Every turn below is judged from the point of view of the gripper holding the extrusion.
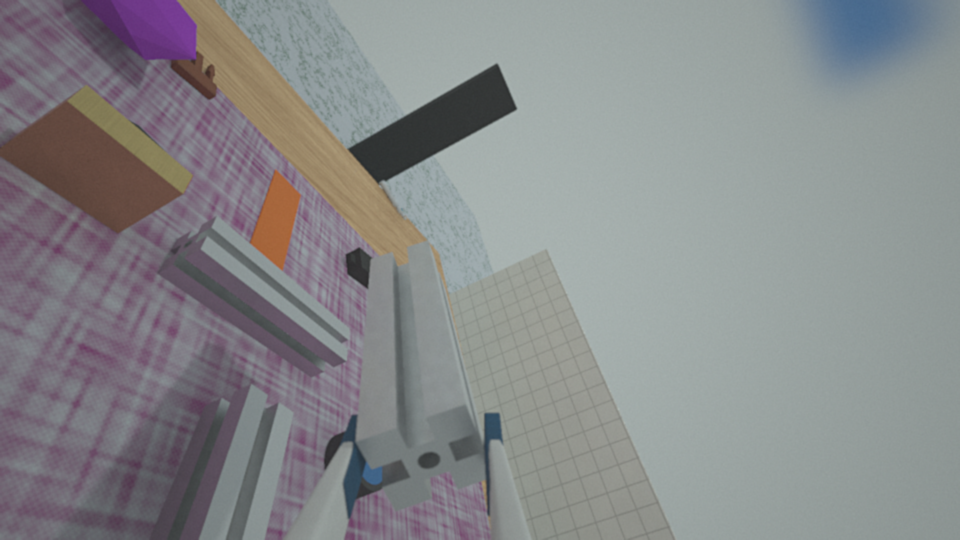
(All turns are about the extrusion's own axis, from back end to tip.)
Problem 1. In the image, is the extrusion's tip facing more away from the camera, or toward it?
away
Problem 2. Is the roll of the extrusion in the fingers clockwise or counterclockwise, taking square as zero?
counterclockwise
